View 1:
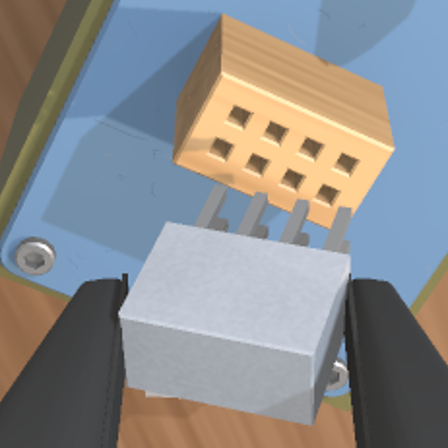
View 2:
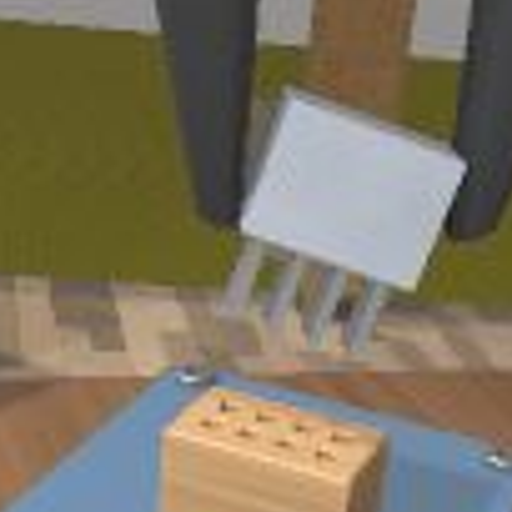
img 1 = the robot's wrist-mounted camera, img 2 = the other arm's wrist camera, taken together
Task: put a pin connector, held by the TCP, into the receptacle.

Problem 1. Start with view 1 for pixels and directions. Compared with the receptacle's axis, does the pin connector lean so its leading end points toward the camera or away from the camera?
toward

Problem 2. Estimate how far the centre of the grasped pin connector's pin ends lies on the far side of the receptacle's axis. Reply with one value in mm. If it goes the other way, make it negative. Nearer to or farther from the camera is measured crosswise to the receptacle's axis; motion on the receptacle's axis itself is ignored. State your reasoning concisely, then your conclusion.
View 1: leading end at [282, 217], receptacle at [283, 157]
View 2: leading end at [289, 331], receptacle at [277, 430]
Let g be the gap along the axis, d the offset away from view 1's camera, and s the offset to the right in view 1
s ≈ -0.5 mm
In view 1 it looks 7.2 mm out along the axis: 0.49 g + 0.87 d = 7.2
In view 2 it looks 11.9 mm out along the axis: 0.88 g + 0.47 d - 0.08 s = 11.9
Solving: g = 13.0 mm, d = 1.0 mm
=> +1.0

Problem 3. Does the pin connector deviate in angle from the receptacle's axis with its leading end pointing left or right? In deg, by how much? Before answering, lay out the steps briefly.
Leading end at [282, 217]
20 mm back along its center line: [233, 330]
If it were straight, that would be at [287, 315]
The difference has a component of 55.2 px left
At about 9.22 px/mm, that's 55.2 / 9.22 = 6.0 mm
Its tail end leans asin(6.0 / 20) = 17° that way, so its leading end points right
=> right, 17°

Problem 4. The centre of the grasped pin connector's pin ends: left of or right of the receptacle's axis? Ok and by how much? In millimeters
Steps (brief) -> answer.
Leading end at [282, 217], receptacle at [283, 157]
Gap along the axis ≈ 13.1 mm
Pushed straight in, it lands at [279, 163]
Its miss has a component of 3.9 px left
Scale that way ≈ 7.86 px/mm
Offset = 3.9 / 7.86 = 0.5 mm
=> left, 0.5 mm

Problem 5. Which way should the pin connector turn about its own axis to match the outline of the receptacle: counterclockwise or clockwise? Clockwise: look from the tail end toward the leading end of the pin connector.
clockwise
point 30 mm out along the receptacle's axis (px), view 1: [291, 291]
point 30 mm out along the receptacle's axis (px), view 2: [299, 200]
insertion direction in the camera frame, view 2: [-0.06, 0.88, 0.48]
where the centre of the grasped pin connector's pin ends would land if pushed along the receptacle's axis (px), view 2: [280, 426]
